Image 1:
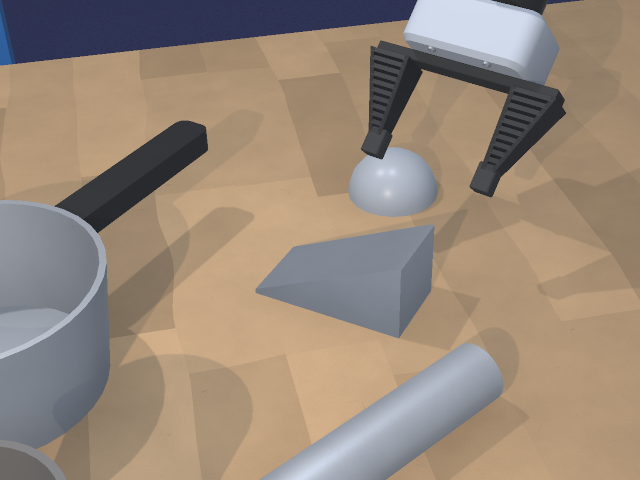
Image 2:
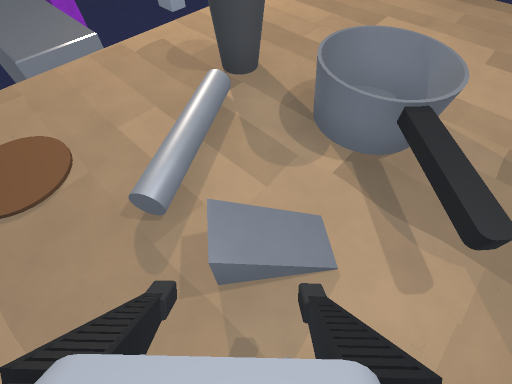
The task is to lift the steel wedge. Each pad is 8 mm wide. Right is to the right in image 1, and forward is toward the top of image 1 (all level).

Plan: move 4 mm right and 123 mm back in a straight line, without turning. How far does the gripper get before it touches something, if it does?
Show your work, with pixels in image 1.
Path of the gripper's tip: [424, 172] to [454, 317]
Height above the table: 62 mm to 62 mm
Nothing is in the way.
Answer: All the way
